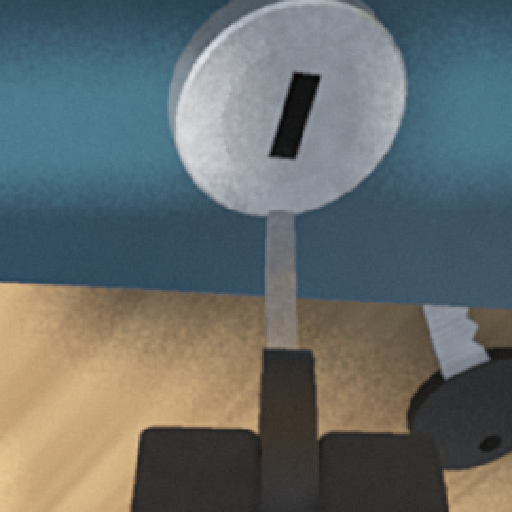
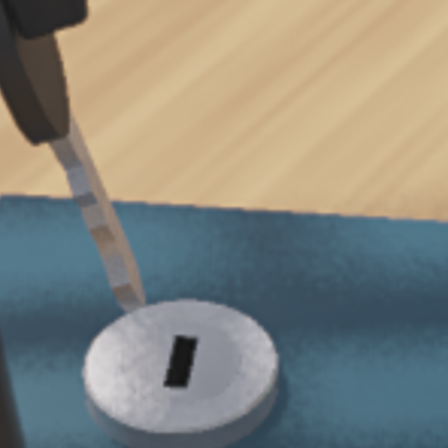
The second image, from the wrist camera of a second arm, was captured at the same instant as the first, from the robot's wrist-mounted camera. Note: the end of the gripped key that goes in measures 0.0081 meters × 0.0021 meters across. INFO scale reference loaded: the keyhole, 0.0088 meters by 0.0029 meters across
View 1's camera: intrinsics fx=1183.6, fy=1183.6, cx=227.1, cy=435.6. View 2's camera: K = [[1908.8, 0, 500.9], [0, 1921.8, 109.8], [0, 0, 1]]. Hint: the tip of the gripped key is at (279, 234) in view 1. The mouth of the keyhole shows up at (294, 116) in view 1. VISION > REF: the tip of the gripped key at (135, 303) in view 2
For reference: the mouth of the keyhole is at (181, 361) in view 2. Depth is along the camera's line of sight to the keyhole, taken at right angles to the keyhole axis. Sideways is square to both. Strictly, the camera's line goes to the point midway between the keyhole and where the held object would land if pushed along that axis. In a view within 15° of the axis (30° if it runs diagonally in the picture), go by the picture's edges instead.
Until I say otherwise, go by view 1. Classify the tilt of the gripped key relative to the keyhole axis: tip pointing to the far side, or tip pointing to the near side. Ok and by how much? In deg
10 deg to the far side
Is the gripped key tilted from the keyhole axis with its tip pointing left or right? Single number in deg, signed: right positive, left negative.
12
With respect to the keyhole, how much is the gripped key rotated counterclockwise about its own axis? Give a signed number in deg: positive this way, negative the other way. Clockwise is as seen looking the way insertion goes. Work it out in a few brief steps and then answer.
Across its tip, its midline runs from (267, 233) to (291, 234)
Matched to the keyhole, that would run from (267, 231) to (290, 236)
So it's rolled about 13° counterclockwise
So: 13
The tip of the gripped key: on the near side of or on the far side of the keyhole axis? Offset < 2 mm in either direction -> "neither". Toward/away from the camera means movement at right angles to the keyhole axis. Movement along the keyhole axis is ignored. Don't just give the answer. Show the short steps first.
View 1: tip at (279, 234), keyhole at (294, 116)
View 2: tip at (135, 303), keyhole at (181, 361)
Let g be the gap along the axis, d the offset away from view 1's camera, and s the offset to the right in view 1
s ≈ -6.0 mm
In view 1 it looks 7.8 mm out along the axis: 0.56 g + 0.83 d + 0.04 s = 7.8
In view 2 it looks 6.7 mm out along the axis: 0.73 g - 0.59 d + 0.33 s = 6.7
Solving: g = 12.8 mm, d = 1.1 mm
So: neither
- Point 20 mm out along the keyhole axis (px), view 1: (363, 238)
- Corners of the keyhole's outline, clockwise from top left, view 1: (293, 71), (322, 74), (295, 160), (267, 157)
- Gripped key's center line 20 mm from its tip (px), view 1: (279, 375)
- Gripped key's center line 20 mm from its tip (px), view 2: (74, 160)
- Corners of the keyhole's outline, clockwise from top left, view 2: (174, 335), (199, 337), (187, 389), (162, 387)
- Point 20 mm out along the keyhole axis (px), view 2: (175, 227)
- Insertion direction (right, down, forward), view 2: [-0.07, 0.81, 0.58]
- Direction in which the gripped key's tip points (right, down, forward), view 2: [0.21, 0.80, 0.56]
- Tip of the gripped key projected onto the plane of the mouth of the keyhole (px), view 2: (140, 388)
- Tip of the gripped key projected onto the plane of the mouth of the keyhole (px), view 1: (242, 157)
